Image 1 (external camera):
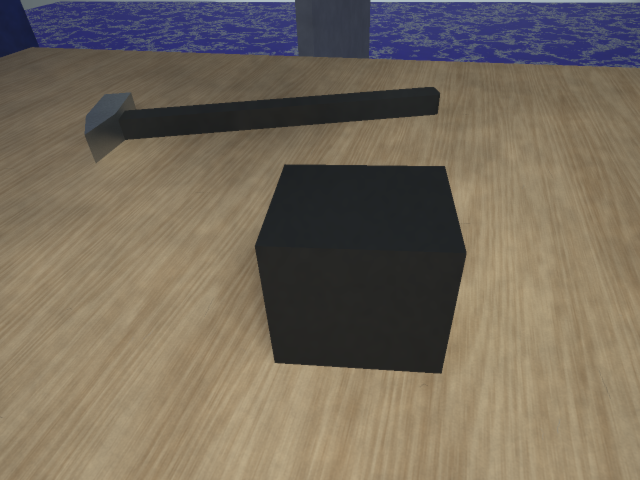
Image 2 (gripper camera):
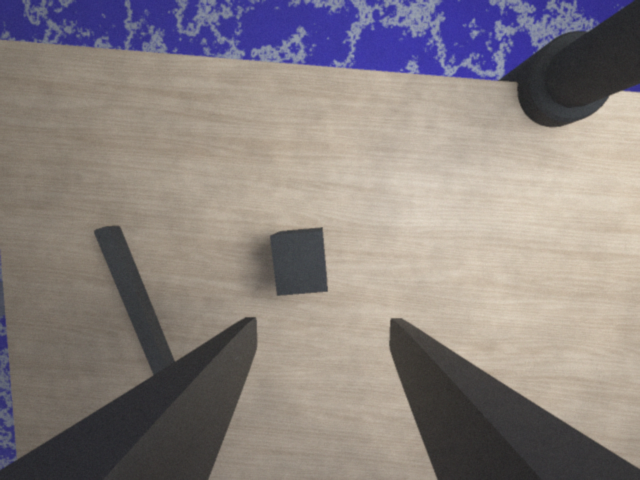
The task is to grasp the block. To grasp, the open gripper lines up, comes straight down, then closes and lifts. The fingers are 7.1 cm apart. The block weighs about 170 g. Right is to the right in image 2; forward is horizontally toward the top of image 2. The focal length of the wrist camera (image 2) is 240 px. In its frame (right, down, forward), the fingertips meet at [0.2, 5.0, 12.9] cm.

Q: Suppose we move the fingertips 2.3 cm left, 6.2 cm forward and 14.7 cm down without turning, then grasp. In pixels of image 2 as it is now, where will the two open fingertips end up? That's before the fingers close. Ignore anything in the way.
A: [270, 213] and [334, 213]

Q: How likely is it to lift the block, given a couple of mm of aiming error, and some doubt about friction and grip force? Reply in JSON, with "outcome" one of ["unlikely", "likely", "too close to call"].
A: {"outcome": "unlikely"}

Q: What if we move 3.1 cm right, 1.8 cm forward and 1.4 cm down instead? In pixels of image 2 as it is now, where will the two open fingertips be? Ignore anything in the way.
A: [315, 291] and [437, 292]

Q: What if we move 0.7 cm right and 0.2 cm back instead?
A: [271, 334] and [403, 335]

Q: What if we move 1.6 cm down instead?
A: [264, 318] and [382, 319]

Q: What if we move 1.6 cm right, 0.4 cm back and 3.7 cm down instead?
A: [295, 310] and [398, 311]
